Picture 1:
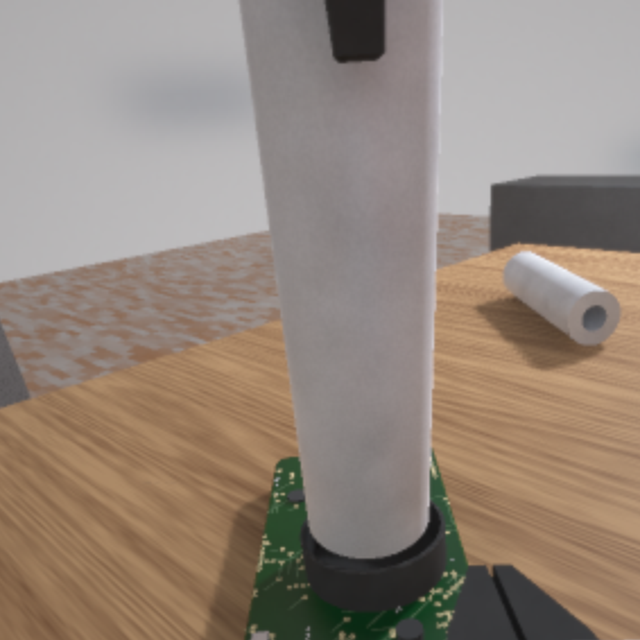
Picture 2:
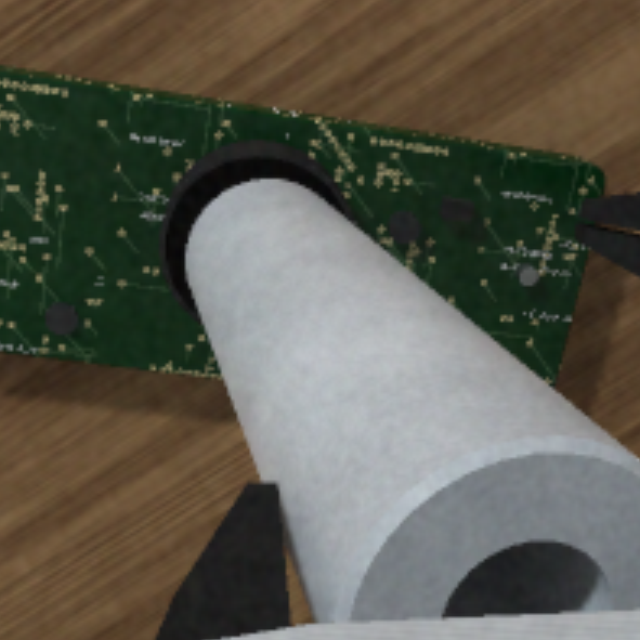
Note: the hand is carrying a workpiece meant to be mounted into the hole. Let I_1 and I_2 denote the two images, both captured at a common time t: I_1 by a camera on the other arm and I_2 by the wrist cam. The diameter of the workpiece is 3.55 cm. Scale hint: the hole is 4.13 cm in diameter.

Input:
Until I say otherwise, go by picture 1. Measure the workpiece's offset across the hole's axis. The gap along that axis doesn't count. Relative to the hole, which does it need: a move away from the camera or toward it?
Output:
away

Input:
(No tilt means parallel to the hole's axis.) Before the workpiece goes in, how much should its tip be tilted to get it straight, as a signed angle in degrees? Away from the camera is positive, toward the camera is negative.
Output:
-7°

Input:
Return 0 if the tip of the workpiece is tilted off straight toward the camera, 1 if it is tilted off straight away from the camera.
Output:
1

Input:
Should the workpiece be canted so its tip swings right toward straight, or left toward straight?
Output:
Right

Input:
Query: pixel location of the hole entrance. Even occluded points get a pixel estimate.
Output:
[372, 524]

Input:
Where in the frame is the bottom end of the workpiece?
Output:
[368, 514]

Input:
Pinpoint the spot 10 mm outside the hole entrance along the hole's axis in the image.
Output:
[369, 497]

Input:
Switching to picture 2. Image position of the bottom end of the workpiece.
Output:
[267, 259]

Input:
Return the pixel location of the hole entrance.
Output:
[259, 249]

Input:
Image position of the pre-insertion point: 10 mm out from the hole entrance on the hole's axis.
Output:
[260, 261]

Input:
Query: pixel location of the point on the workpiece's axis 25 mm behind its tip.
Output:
[289, 290]

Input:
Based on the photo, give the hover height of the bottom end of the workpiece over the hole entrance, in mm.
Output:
5 mm

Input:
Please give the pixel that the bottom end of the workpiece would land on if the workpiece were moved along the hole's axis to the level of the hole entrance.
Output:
[266, 253]

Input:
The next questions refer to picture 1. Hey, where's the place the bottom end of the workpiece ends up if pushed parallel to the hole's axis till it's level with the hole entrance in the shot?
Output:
[370, 528]

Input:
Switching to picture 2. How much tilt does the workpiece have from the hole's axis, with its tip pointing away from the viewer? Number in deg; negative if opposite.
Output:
1

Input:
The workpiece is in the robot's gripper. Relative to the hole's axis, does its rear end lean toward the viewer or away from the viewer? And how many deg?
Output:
Toward, 1°

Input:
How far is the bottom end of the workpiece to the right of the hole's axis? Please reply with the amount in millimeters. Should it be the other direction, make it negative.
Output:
2

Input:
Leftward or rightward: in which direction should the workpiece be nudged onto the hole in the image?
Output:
Leftward
